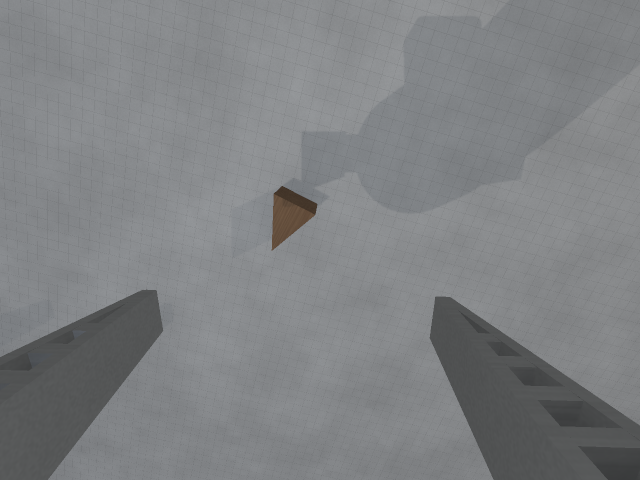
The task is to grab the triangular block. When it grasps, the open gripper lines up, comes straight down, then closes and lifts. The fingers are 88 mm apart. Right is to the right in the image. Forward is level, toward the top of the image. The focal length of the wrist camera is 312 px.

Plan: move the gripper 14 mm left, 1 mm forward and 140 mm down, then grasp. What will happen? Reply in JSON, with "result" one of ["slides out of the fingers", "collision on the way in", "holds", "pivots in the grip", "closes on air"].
{"result": "holds"}

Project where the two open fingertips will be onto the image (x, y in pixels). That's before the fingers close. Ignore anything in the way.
(237, 213) and (354, 215)

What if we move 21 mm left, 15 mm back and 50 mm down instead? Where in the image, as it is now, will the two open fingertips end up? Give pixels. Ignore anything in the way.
(174, 284) and (353, 288)
